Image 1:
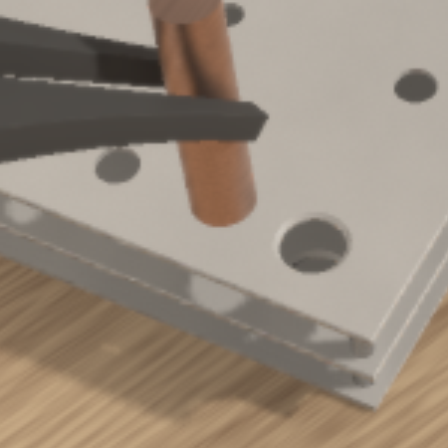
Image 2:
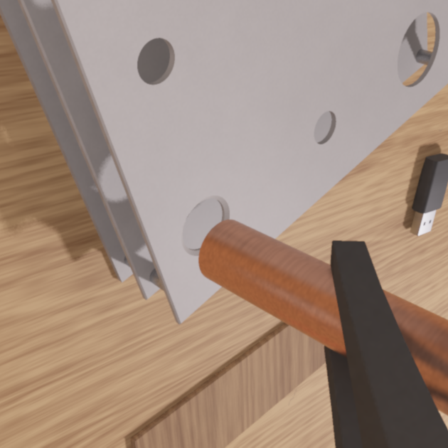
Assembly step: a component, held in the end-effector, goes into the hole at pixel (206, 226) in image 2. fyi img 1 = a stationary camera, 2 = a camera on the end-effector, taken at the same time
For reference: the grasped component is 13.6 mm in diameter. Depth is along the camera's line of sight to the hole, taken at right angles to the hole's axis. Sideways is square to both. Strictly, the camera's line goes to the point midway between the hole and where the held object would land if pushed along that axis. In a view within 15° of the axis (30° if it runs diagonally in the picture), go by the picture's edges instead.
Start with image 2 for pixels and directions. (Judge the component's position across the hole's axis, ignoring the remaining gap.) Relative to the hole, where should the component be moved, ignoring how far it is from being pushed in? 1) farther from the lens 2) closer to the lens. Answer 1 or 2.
1

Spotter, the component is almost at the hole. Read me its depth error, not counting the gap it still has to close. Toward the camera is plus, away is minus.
+17.0 mm

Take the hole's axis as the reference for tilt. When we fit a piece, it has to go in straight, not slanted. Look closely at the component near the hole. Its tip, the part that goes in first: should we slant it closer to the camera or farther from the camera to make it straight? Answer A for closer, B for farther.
A

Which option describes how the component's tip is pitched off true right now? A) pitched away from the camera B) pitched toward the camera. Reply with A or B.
A
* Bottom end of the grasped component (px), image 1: (223, 200)
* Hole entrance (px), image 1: (312, 243)
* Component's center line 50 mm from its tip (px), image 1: (191, 34)
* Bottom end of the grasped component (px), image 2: (222, 249)
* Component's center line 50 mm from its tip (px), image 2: (432, 358)
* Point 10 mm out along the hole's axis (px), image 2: (234, 241)
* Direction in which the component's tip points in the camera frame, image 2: [-0.70, -0.28, 0.65]
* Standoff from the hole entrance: 21.0 mm
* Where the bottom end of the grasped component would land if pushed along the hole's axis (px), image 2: (159, 212)
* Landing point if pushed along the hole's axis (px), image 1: (231, 259)

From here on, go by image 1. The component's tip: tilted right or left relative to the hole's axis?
Right

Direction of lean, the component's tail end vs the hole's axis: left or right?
Left
